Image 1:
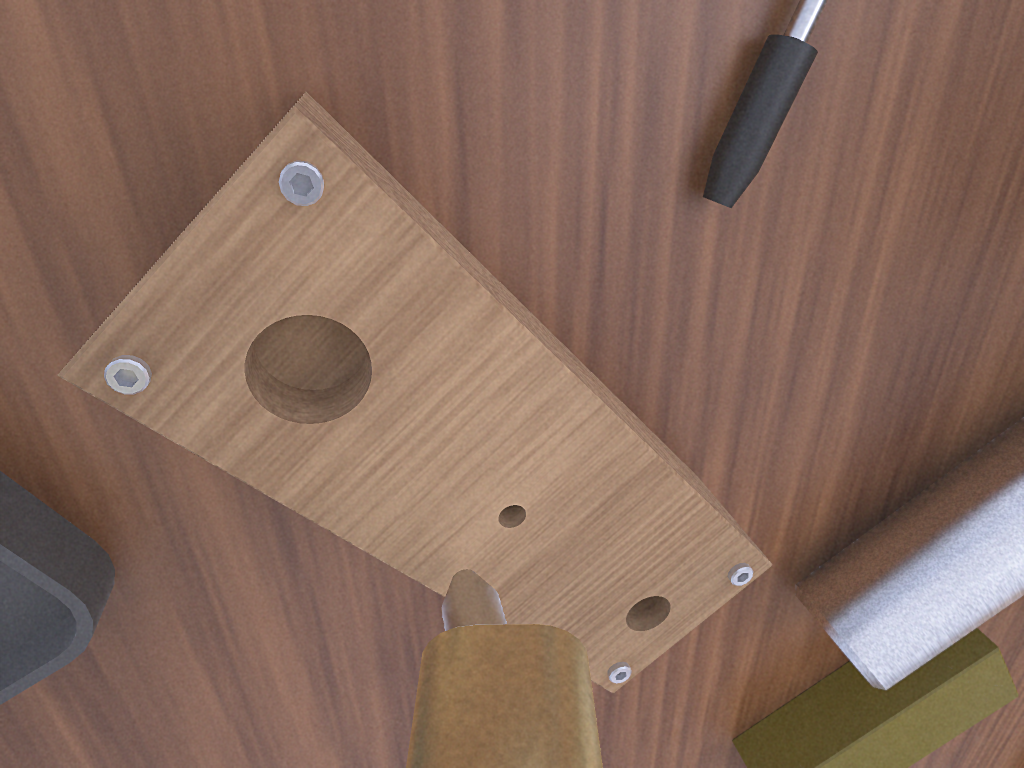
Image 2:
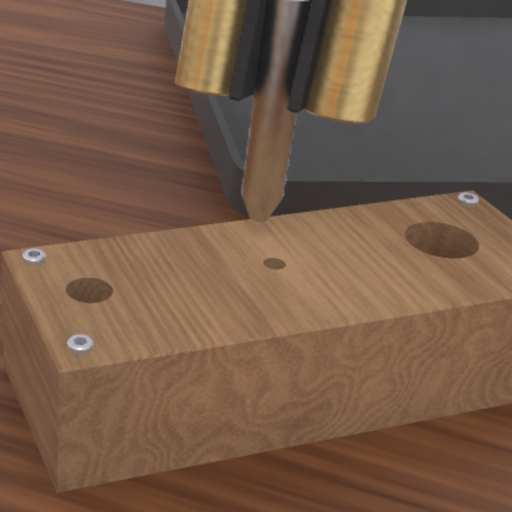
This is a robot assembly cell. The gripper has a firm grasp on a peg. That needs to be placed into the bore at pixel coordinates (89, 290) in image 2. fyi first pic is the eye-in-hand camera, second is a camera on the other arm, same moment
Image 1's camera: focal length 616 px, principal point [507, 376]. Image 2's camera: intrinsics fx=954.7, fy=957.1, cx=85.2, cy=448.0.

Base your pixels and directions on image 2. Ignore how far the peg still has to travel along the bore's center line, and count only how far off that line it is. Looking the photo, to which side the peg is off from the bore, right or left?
Right
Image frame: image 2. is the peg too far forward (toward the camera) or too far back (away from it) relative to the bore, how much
too far back, 27.1 mm
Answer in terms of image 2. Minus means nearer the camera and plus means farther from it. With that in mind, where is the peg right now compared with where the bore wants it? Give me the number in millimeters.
+27.1 mm
